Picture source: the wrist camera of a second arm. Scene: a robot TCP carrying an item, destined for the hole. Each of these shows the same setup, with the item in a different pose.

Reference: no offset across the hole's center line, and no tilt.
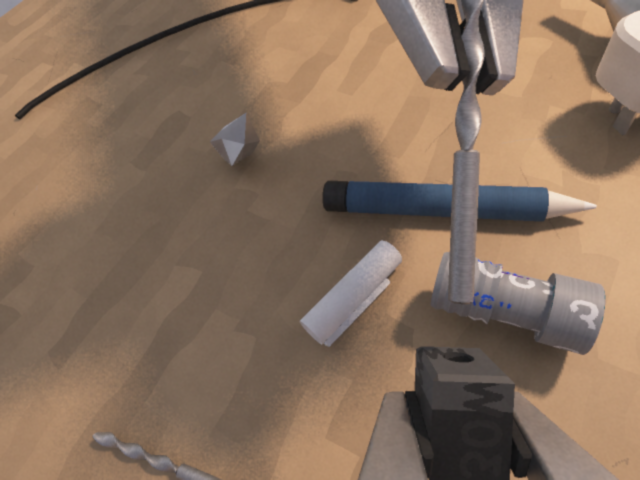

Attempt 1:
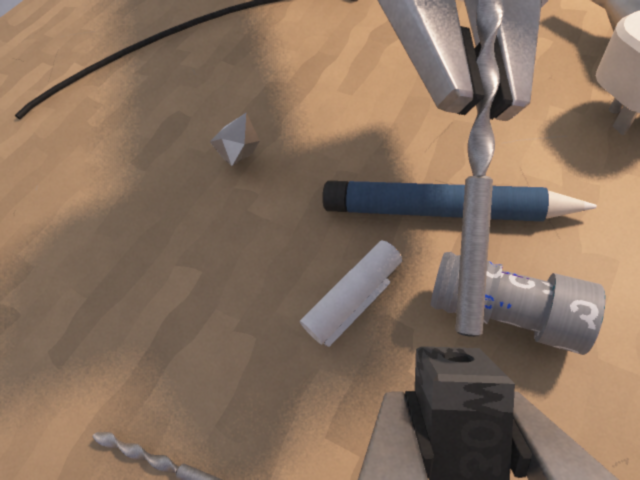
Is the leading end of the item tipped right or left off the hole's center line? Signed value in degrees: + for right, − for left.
-1
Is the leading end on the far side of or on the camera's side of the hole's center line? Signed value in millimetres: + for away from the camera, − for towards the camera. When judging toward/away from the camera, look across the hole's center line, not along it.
-3.8
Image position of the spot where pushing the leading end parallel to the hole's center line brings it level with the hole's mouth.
(467, 364)
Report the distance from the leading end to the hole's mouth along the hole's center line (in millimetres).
5.8

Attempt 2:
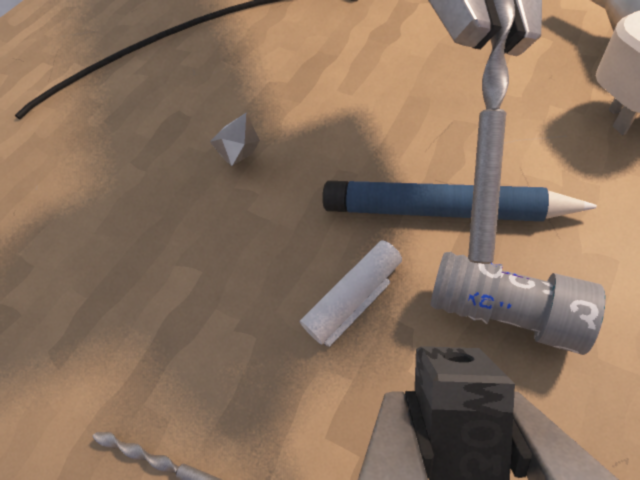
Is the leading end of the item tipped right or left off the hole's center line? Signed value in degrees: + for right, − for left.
-2
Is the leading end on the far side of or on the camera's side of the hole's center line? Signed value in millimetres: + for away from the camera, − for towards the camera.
2.9
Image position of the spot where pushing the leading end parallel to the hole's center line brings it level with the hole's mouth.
(476, 354)
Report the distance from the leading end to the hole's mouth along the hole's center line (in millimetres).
18.3

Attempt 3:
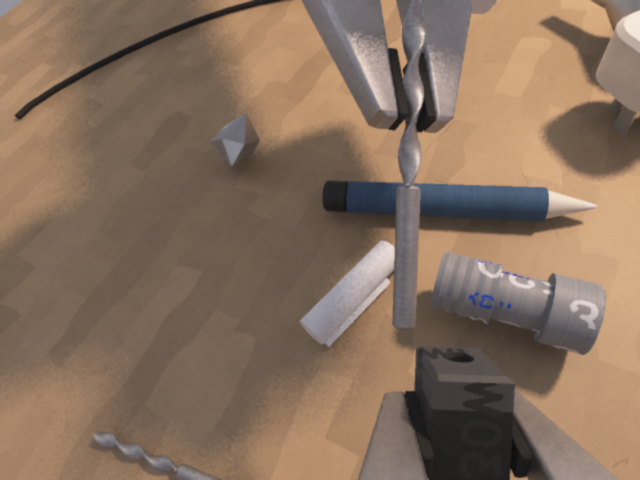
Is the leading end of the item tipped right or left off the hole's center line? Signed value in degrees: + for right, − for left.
0
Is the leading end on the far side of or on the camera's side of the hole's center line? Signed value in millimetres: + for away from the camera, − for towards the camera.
2.6
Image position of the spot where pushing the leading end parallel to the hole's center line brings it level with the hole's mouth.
(403, 347)
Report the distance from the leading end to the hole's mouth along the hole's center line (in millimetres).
4.2

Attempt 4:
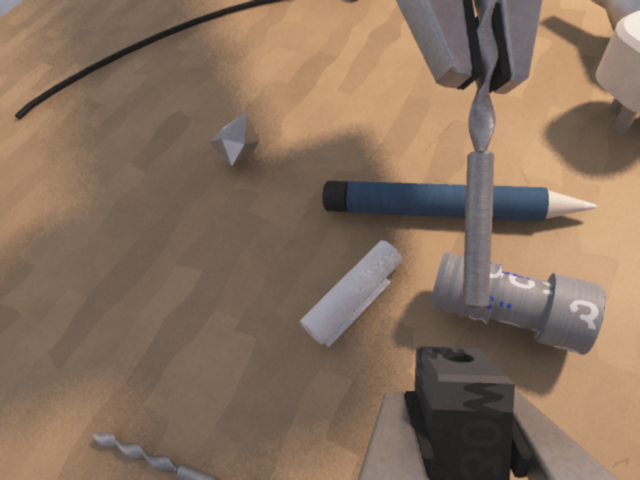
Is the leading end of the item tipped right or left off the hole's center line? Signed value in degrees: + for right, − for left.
1
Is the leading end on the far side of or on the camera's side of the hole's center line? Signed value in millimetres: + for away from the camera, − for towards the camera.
0.0
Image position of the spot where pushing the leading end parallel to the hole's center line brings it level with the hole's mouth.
(473, 359)
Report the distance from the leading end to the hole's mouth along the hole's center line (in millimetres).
10.4

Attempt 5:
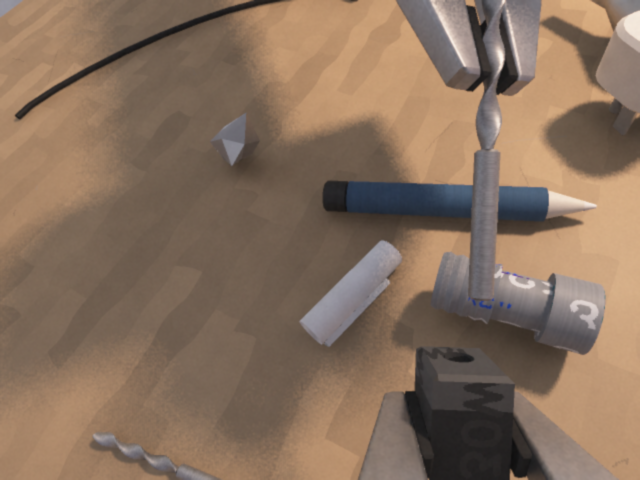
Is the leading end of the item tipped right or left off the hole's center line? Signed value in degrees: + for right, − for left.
0
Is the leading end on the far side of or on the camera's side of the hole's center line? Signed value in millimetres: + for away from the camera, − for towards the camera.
3.0
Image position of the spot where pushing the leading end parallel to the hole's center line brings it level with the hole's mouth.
(477, 354)
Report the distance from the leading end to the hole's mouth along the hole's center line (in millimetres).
11.1

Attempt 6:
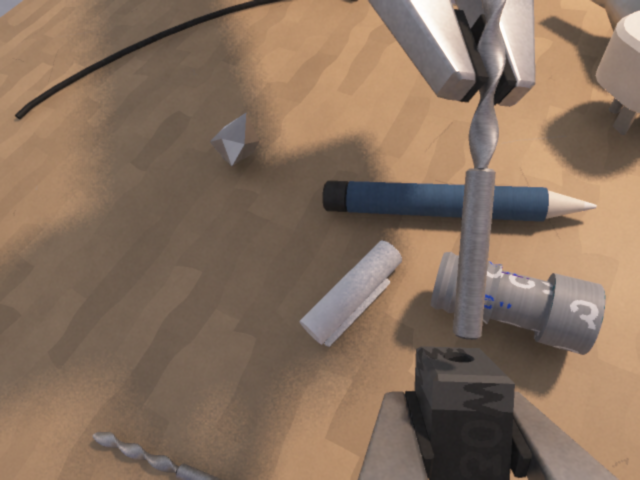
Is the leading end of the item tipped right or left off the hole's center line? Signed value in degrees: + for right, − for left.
-2
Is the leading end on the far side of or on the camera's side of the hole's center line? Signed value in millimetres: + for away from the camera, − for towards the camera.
-8.2
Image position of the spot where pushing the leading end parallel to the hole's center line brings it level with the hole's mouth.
(465, 373)
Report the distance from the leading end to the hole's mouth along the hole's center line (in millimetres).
6.6

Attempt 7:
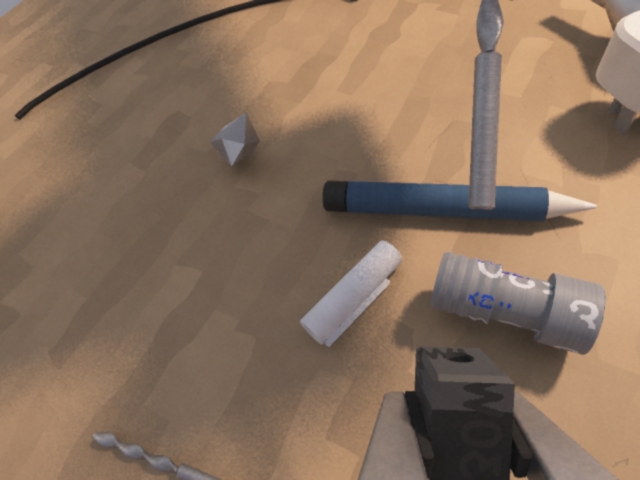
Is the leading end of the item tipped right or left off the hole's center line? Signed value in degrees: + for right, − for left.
0
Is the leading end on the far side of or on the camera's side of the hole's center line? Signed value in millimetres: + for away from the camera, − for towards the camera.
1.9
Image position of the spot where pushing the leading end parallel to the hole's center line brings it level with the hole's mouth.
(474, 356)
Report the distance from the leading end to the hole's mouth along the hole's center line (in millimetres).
28.6
